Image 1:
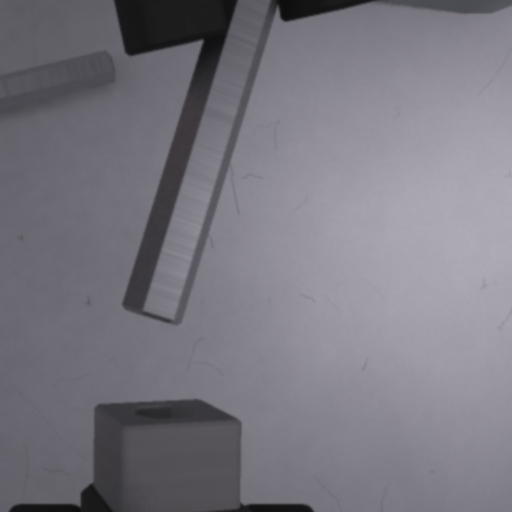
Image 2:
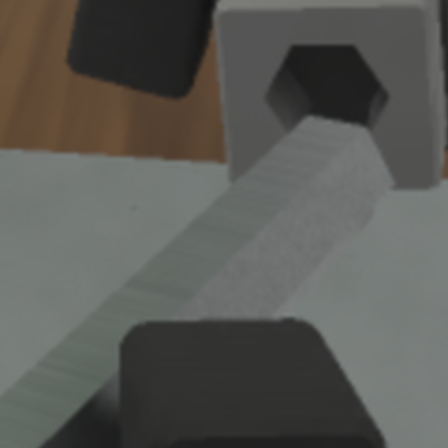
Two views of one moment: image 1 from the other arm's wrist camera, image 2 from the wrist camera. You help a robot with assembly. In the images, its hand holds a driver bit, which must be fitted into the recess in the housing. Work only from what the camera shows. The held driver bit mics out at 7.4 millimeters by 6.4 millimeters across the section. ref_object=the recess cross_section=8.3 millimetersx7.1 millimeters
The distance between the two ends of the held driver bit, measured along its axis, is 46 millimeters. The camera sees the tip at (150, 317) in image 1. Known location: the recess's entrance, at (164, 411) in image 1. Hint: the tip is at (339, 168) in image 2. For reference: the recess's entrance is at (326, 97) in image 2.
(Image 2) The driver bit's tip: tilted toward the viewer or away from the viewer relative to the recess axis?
Toward

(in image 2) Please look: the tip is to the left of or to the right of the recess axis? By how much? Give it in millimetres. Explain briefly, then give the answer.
Tip at (339, 168), recess at (326, 97)
Gap along the axis ≈ 10.8 mm
Pushed straight in, it lands at (353, 105)
Its miss has a component of 27.7 px to the right
Scale that way ≈ 15.65 px/mm
Offset = 27.7 / 15.65 = 1.8 mm
Final answer: Right, 1.8 mm

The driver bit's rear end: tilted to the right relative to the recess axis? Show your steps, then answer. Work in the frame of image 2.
Tip at (339, 168)
30 mm back along its center line: (104, 402)
If it were straight, that would be at (286, 413)
The difference has a component of 181.2 px to the left
At about 21.41 px/mm, that's 181.2 / 21.41 = 8.5 mm
Its rear end leans asin(8.5 / 30) = 16° that way, so its tip points to the right
Final answer: No

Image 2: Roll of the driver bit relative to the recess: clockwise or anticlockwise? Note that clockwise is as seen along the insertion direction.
Clockwise
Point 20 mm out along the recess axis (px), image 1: (167, 238)
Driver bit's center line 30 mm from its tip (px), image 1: (225, 73)
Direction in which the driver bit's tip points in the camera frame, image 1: [-0.29, 0.95, -0.07]
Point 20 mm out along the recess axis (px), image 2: (295, 221)
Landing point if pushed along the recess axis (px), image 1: (149, 411)

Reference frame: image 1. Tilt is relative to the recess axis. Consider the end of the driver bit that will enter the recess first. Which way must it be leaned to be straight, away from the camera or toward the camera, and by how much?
Away from the camera, 6°

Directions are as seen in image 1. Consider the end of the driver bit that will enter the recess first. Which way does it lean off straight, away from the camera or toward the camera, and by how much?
Toward the camera, 6°
